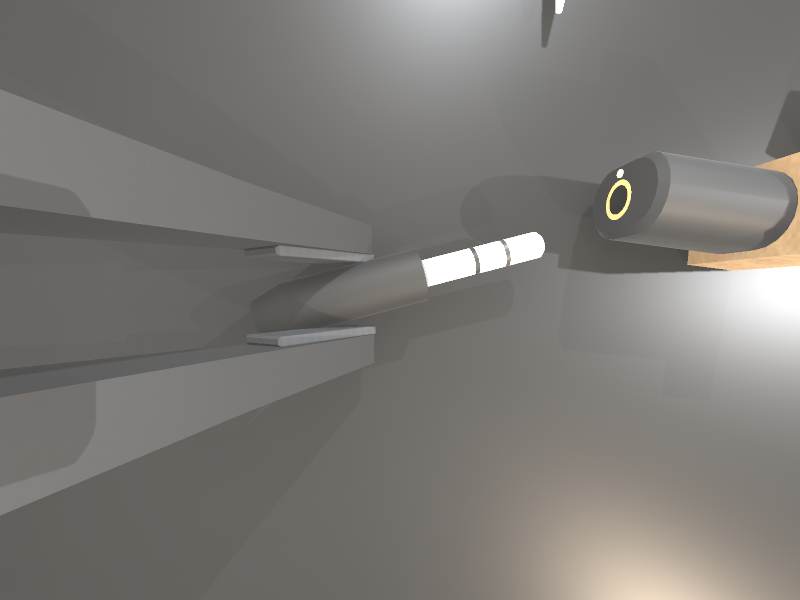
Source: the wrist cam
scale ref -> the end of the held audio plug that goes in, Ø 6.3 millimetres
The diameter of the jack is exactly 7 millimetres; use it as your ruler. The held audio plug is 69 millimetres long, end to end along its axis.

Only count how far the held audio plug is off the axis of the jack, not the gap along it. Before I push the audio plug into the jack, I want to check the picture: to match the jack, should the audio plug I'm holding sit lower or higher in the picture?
higher
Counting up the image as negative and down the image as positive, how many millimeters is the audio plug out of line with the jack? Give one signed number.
+12.5 mm
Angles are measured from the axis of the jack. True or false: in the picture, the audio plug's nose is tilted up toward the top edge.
True
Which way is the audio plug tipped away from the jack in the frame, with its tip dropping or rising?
rising
